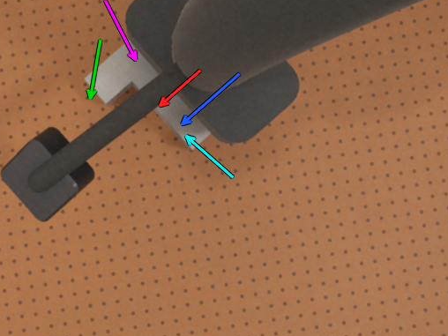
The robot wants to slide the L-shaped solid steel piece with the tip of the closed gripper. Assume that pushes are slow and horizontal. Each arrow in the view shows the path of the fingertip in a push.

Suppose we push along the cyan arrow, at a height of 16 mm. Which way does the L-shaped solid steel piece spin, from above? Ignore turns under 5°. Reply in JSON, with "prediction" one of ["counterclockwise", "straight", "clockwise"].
{"prediction": "straight"}
